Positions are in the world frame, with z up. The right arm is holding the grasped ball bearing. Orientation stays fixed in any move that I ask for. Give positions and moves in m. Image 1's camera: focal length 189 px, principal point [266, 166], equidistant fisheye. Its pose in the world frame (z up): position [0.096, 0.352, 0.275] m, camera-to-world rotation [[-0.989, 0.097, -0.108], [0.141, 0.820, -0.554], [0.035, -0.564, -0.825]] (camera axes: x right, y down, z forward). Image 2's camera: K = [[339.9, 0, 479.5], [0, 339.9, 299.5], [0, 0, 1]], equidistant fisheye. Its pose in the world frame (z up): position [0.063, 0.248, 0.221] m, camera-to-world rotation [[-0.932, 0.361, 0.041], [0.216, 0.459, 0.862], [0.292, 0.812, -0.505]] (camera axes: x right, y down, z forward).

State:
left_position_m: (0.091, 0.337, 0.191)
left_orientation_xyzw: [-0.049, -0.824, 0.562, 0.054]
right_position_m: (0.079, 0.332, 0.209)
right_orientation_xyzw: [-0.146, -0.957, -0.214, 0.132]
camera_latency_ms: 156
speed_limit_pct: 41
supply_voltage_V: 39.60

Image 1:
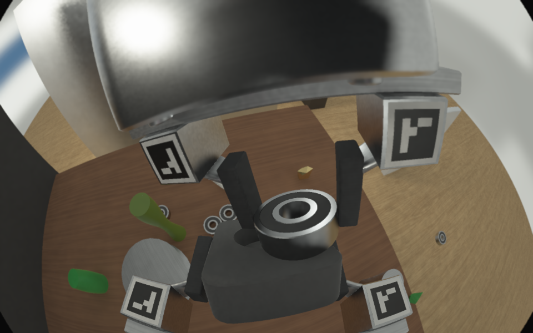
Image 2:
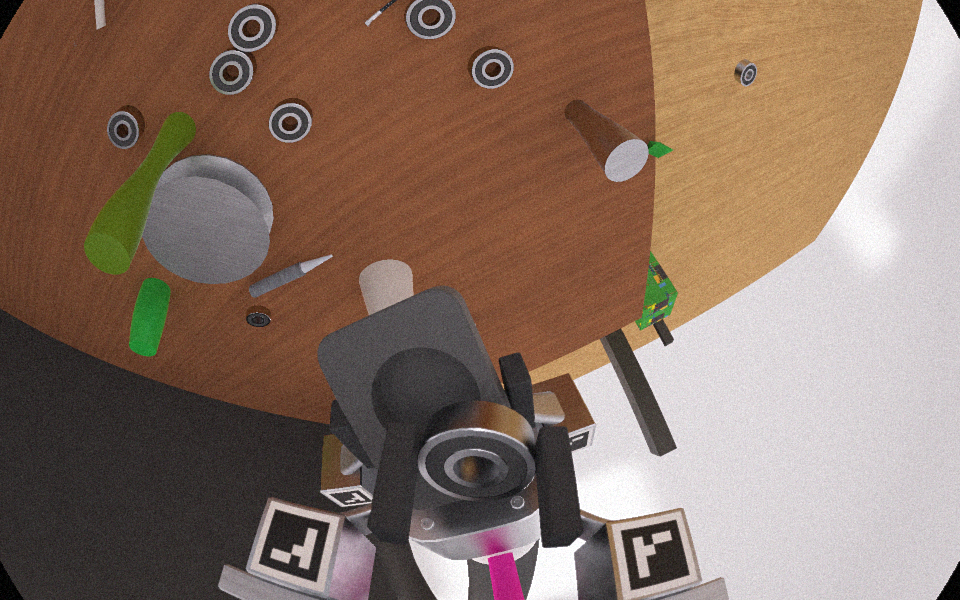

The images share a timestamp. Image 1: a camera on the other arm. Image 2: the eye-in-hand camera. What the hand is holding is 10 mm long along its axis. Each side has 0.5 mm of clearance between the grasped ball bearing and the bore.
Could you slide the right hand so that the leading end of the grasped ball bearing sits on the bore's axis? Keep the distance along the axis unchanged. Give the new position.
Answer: (0.089, 0.324, 0.198)
